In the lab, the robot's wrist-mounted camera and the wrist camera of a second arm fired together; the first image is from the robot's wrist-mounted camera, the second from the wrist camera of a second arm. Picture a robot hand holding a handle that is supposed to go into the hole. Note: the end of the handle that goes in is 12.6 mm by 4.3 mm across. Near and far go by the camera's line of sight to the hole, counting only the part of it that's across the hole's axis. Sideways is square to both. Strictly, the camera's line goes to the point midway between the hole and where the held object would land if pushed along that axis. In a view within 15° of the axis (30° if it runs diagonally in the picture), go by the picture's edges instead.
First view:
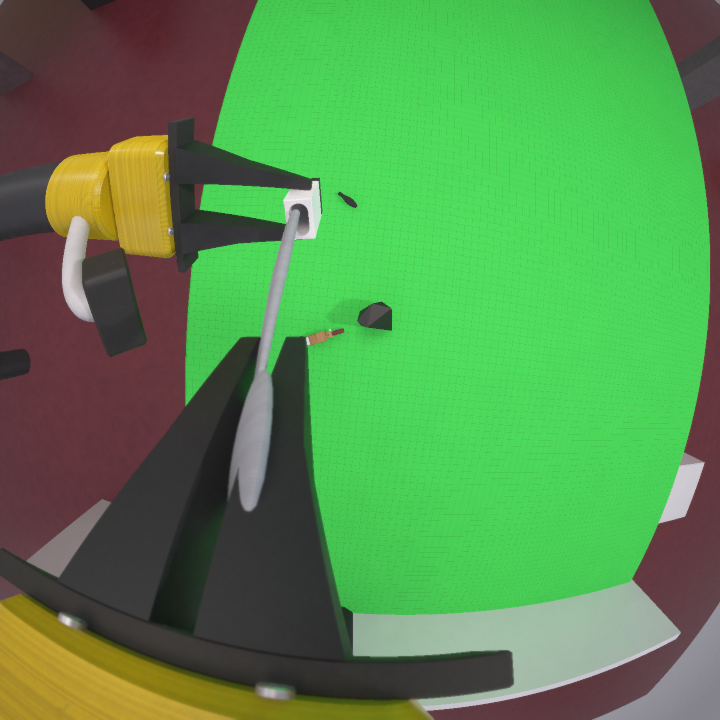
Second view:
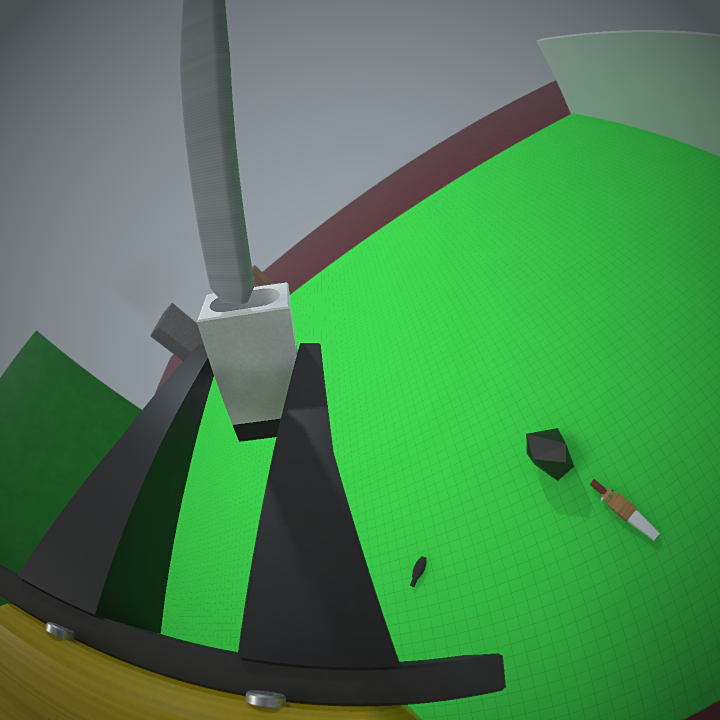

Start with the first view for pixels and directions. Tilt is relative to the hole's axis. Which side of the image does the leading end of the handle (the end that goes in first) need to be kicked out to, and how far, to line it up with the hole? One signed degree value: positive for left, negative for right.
-4°

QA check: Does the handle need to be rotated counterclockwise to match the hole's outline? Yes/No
Yes

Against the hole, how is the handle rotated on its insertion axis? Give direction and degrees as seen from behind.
Clockwise 29°

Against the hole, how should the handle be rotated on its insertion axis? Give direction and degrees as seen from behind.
Anticlockwise 29°

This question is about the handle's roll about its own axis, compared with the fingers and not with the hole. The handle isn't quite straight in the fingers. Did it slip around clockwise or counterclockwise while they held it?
It slipped around clockwise, 29 degrees.

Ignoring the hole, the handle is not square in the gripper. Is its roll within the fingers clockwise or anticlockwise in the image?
Clockwise

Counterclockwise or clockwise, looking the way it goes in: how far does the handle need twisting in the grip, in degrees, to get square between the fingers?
counterclockwise, 29 degrees

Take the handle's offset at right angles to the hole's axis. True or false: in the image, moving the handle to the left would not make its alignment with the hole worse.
False

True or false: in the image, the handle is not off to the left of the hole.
False

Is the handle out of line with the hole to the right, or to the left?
left

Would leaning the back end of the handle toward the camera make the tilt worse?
Yes

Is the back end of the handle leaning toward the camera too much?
Yes
